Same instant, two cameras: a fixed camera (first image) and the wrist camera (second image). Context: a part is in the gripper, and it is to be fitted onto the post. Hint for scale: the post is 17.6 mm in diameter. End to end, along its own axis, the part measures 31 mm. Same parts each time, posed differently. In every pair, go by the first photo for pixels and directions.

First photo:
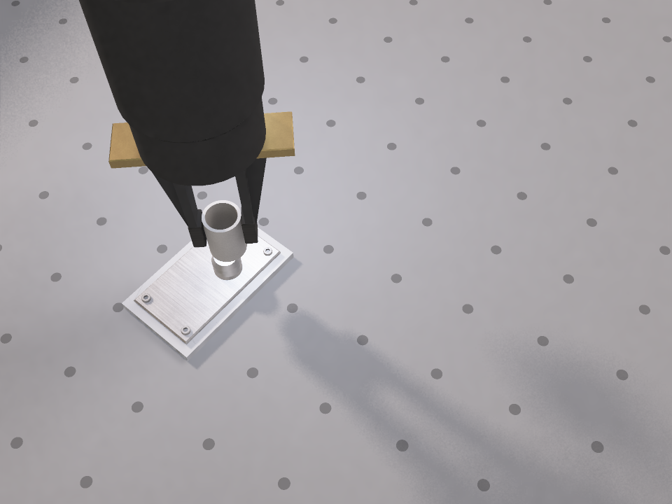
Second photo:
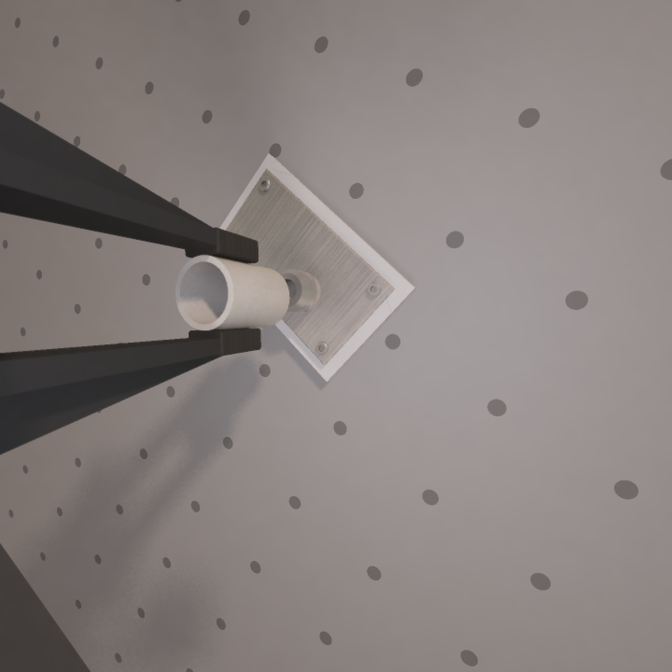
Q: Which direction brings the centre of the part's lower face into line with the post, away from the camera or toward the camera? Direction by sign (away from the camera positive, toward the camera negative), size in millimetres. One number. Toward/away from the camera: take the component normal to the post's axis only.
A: 3
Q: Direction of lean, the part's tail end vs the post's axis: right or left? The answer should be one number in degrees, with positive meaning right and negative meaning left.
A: 0
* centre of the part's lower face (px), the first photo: (228, 246)
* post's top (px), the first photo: (225, 256)

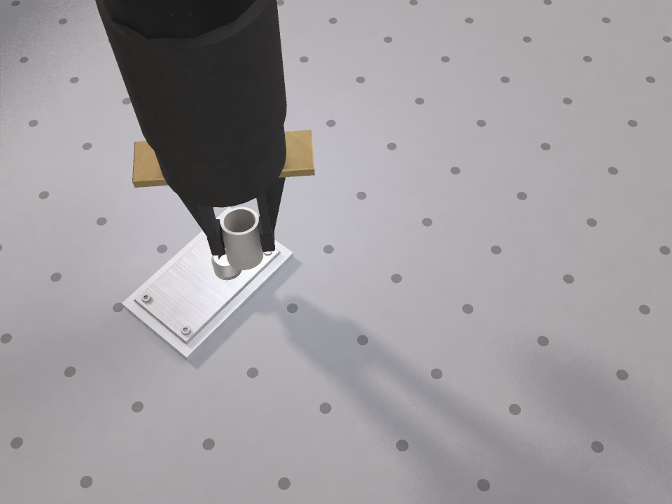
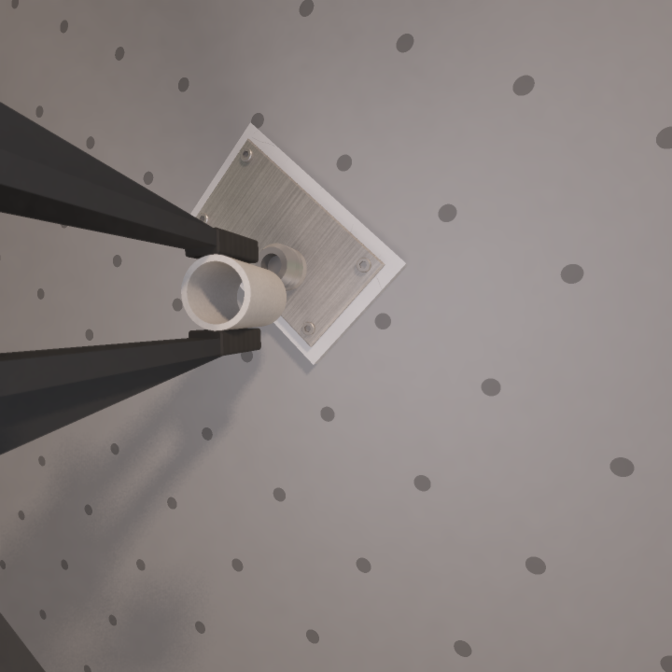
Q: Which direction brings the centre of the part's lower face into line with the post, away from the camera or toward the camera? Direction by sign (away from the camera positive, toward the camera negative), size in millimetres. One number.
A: 6
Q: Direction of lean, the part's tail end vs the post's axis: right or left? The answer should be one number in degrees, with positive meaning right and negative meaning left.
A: 2
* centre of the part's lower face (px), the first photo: (245, 256)
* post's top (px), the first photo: (225, 256)

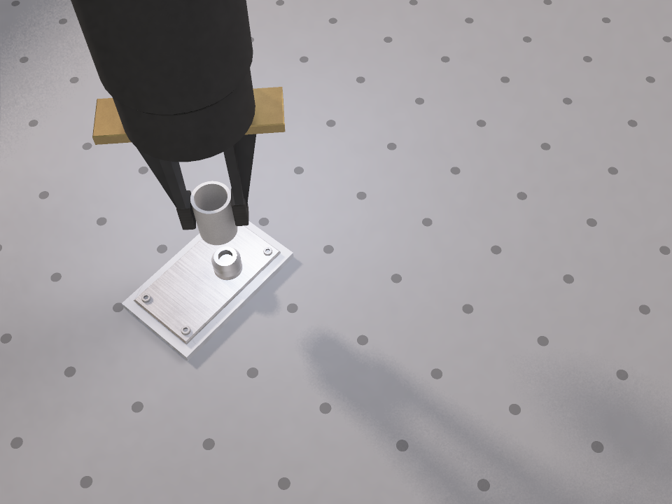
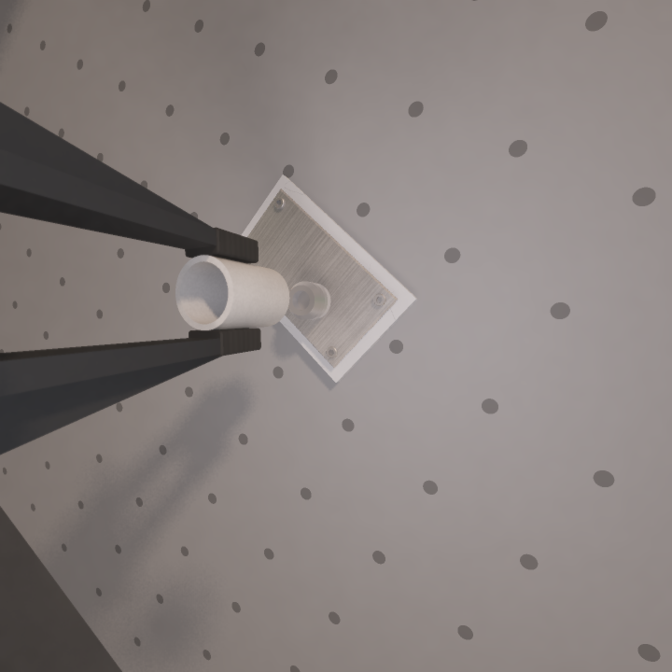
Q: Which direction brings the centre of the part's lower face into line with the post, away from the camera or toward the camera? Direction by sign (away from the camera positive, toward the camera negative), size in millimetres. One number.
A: 0
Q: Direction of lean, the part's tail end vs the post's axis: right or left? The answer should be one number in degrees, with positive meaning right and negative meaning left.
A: 0
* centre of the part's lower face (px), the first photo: (218, 229)
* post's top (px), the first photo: (225, 256)

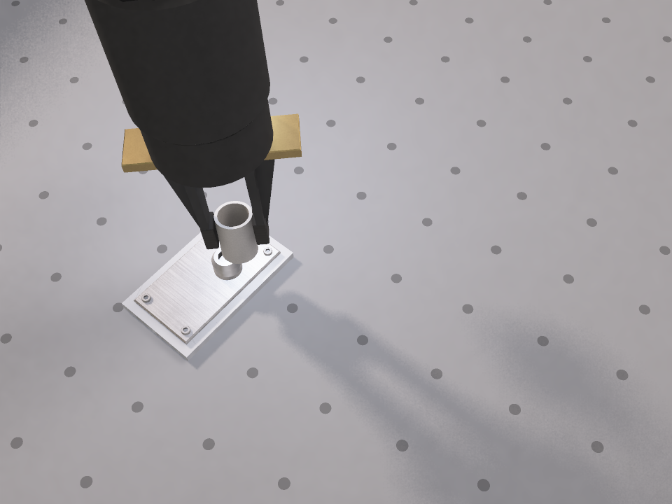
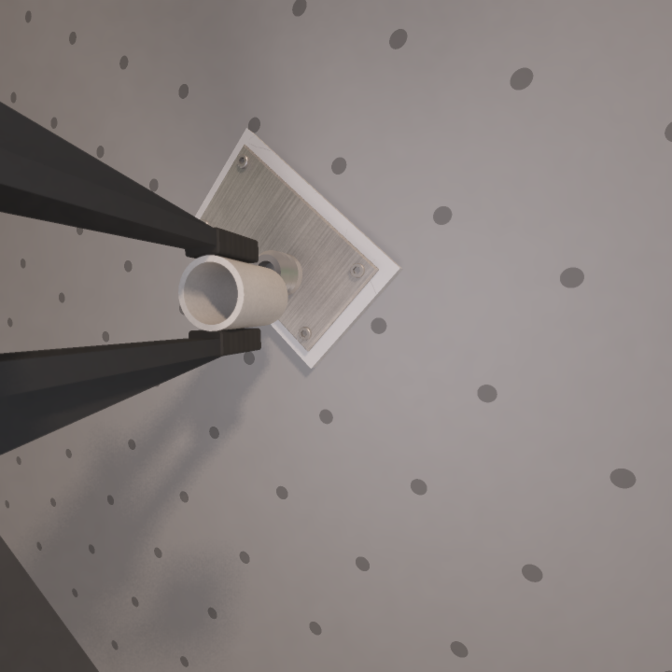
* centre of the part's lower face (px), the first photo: (240, 250)
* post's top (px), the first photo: (225, 256)

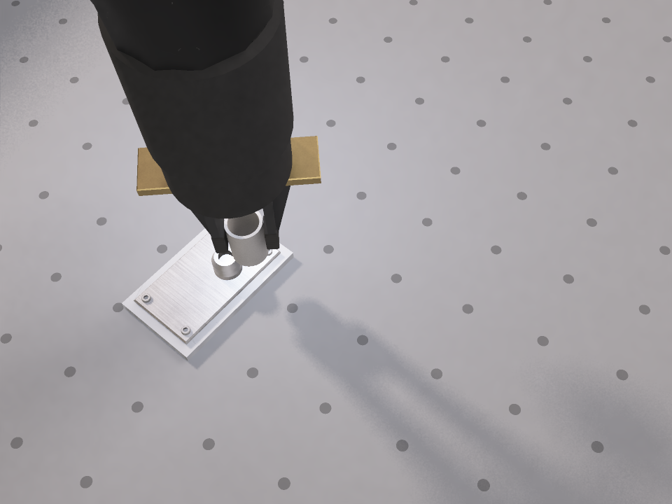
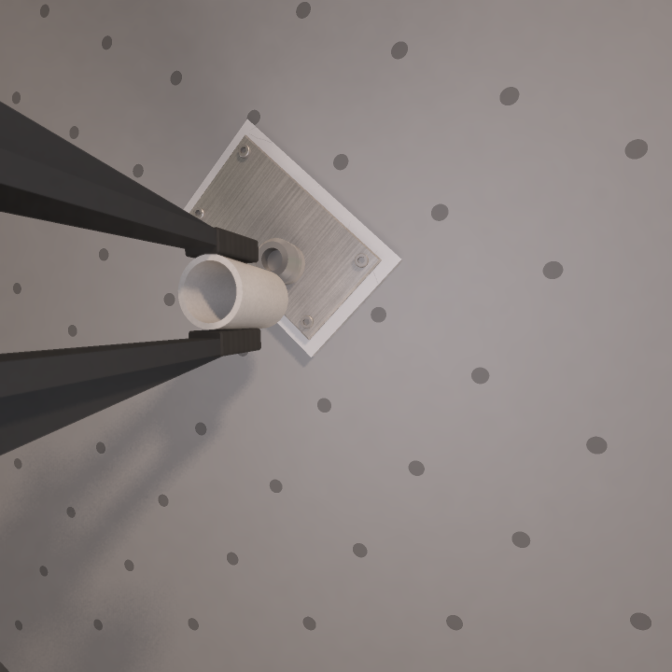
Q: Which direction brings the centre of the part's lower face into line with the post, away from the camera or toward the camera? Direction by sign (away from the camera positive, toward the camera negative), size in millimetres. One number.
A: 4
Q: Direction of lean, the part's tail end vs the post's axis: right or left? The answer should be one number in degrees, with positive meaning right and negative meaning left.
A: -2
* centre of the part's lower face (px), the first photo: (250, 250)
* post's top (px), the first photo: (225, 256)

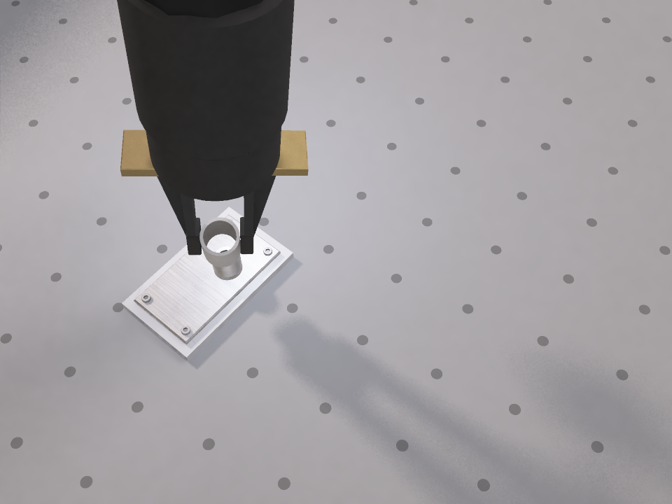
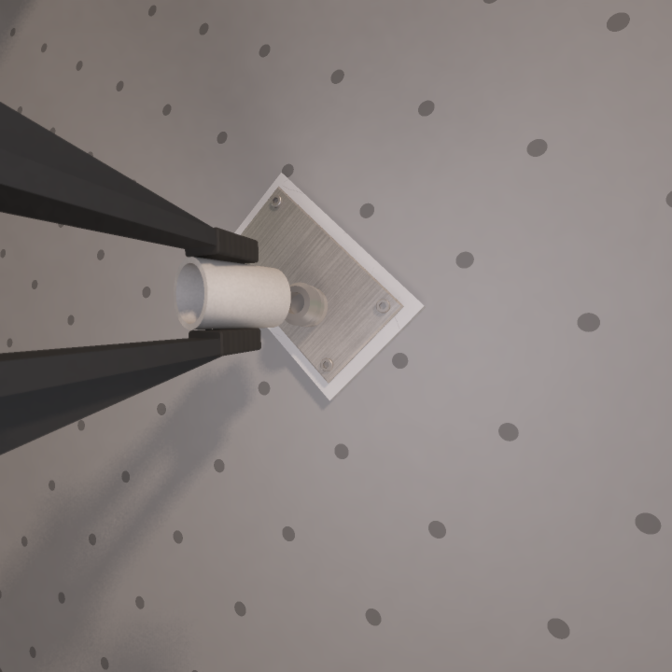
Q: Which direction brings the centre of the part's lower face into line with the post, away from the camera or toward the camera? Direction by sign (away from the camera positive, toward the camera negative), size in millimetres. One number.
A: 3
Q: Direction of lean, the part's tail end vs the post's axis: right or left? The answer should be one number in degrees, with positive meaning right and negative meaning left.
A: 1
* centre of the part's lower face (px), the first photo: (222, 249)
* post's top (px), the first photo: (225, 256)
